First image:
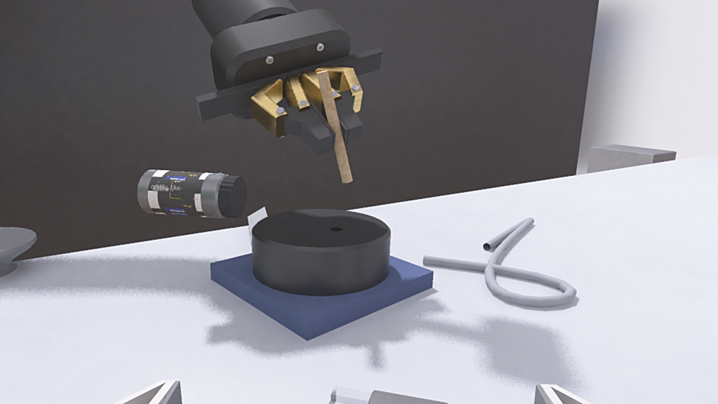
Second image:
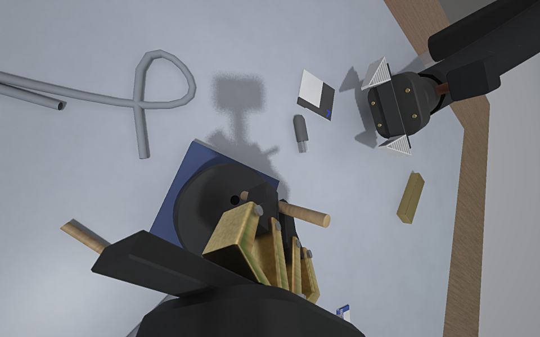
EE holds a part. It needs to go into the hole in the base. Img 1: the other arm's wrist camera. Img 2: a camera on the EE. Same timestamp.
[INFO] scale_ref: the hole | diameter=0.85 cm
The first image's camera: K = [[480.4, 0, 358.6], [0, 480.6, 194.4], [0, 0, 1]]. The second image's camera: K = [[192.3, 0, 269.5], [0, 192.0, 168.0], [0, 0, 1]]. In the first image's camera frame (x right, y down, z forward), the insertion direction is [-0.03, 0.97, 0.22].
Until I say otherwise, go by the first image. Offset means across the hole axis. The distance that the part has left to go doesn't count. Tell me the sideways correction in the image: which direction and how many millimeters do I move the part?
Left, 6.3 mm

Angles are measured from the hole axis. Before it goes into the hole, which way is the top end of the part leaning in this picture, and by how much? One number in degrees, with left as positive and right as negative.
14°

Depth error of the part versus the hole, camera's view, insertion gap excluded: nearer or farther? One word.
farther

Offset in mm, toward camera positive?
-1.3 mm

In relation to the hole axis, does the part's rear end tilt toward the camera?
yes
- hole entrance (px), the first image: (336, 229)
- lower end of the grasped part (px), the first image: (347, 181)
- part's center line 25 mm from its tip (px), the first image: (338, 142)
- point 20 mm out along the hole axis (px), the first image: (336, 197)
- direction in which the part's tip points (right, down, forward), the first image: [0.21, 0.91, 0.35]
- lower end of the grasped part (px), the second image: (244, 195)
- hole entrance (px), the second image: (235, 200)
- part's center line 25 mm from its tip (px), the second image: (267, 202)
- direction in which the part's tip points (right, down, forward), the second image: [-0.68, -0.08, 0.73]
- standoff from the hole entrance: 30.3 mm
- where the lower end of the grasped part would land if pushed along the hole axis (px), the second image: (230, 194)
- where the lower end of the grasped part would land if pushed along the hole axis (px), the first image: (346, 228)

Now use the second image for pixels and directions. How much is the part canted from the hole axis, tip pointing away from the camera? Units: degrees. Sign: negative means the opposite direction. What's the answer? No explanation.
-14

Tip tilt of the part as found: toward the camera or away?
As found, the tip is tilted 14° toward the camera.
